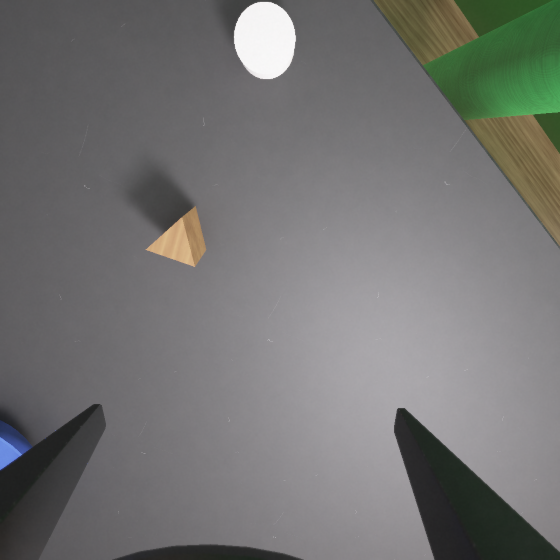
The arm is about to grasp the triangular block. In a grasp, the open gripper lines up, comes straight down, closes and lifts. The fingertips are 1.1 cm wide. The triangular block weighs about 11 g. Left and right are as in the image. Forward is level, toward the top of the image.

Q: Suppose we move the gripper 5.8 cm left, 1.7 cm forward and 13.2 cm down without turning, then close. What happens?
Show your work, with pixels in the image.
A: Open fingertips: [104, 250] and [253, 252]
Their height above the table: 3.4 cm
Way in: clear.
The fingers overlap it by 0.4 cm from their tips.
Width at the pads: 3.0 cm
Once gripped, the pads press on it about 5° from head-on.
Weight: about 11 g
Center of mass: [181, 237], 0.6 cm horizontally from the middle of where it's gripped
The pads can hold that.
Answer: It's held firmly, and lifts cleanly.

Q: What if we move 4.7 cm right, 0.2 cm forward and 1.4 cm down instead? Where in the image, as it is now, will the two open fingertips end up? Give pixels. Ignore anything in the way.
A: [244, 383] and [510, 387]

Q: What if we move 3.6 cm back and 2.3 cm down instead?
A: [143, 442] and [370, 445]
